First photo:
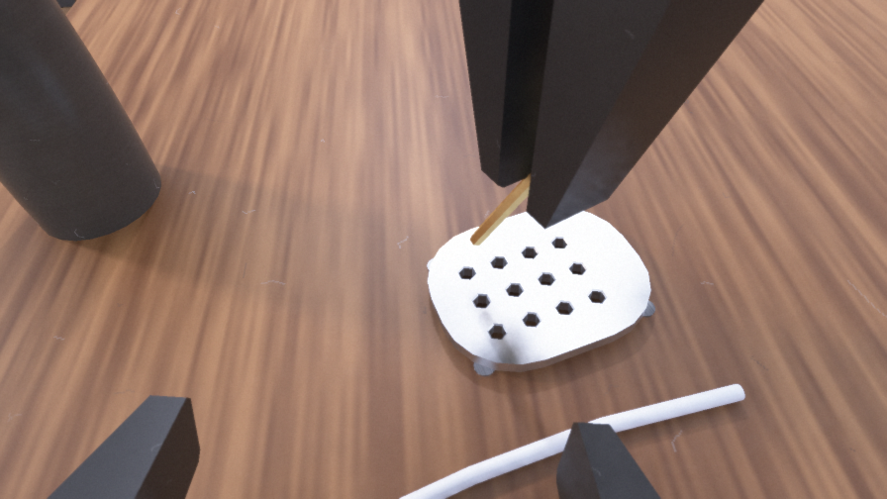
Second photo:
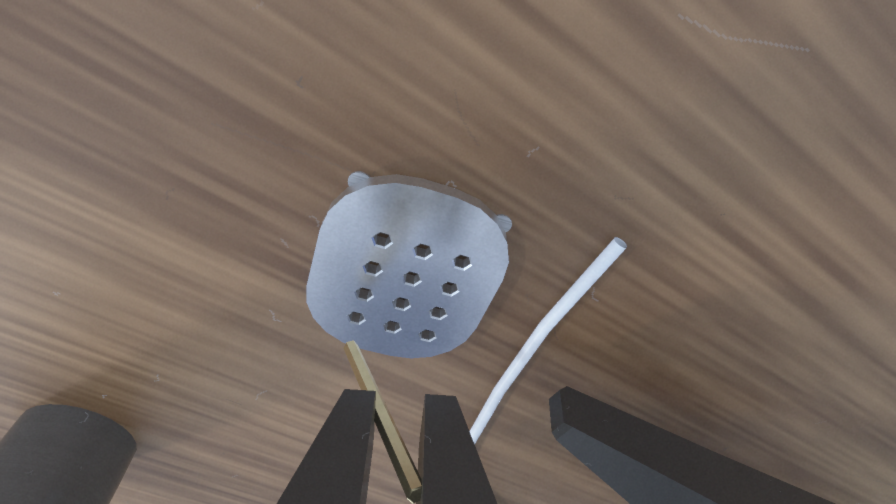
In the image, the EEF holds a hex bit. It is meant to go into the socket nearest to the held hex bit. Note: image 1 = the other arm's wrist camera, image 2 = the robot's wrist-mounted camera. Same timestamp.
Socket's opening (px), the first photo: (467, 272)
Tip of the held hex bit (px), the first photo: (475, 241)
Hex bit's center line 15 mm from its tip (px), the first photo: (507, 207)
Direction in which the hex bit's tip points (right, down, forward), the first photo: [-0.43, 0.49, 0.76]
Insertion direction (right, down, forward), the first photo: [0.05, 0.66, 0.75]
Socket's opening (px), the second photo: (356, 318)
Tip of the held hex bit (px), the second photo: (350, 346)
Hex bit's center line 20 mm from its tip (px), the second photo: (372, 395)
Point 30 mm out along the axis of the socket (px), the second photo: (332, 424)
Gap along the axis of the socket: 11.0 mm
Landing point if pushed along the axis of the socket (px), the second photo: (357, 312)
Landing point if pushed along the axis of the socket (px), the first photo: (475, 269)

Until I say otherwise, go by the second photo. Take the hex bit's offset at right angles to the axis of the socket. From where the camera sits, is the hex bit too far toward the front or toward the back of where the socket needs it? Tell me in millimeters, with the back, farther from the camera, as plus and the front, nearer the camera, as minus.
-2.3 mm

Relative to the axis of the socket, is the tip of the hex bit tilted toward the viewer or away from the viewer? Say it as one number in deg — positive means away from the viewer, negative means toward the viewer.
23

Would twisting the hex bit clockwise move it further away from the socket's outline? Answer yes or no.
No

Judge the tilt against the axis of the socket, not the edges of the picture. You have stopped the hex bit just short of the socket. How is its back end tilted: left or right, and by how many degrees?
Right, 19°

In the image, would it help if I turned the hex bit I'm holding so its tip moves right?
Yes

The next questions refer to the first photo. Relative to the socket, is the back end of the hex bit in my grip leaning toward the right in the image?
Yes

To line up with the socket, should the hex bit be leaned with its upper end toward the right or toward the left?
Its upper end should be leaned toward the left.
